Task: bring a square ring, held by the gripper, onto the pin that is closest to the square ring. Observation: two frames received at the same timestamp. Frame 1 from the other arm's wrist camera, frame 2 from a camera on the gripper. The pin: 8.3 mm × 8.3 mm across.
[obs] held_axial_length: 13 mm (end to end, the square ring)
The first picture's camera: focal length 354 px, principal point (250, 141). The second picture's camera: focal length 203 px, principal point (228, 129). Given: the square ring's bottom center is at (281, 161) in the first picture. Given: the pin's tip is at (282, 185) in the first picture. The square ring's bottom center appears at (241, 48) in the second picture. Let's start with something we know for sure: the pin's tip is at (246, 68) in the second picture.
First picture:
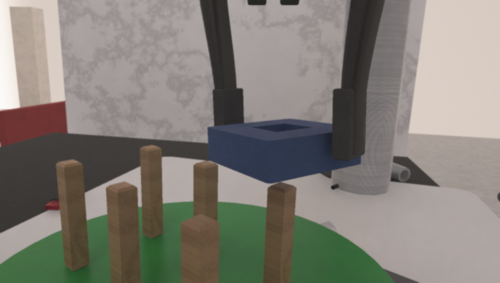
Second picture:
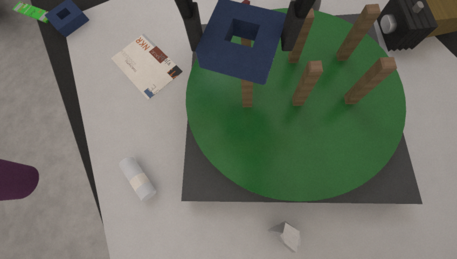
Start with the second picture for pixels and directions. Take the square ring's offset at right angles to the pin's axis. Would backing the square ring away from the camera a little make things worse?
Yes
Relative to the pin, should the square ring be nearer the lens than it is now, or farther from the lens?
Nearer
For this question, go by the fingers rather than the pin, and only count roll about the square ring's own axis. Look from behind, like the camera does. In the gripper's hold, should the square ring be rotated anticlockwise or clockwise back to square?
It should be rotated anticlockwise by 18 degrees.
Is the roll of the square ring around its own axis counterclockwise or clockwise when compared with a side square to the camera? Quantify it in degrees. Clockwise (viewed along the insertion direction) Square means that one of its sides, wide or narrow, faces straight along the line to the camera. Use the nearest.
14 degrees clockwise
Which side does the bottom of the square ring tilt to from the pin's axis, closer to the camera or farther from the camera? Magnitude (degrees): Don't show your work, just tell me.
0 degrees
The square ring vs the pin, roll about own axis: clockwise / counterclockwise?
Clockwise
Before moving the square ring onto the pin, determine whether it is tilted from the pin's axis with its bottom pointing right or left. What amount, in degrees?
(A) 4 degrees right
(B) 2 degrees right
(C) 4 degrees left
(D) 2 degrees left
C
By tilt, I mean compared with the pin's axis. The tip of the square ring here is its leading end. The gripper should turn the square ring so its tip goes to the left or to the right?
So the tip goes to the right.
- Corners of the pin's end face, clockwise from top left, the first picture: (271, 185), (280, 181), (293, 185), (284, 189)
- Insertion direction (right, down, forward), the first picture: [-0.04, 0.98, 0.22]
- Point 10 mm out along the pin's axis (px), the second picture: (246, 58)
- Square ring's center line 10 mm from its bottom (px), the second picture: (242, 36)
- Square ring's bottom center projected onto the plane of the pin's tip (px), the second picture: (241, 60)
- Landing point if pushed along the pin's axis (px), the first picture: (279, 191)
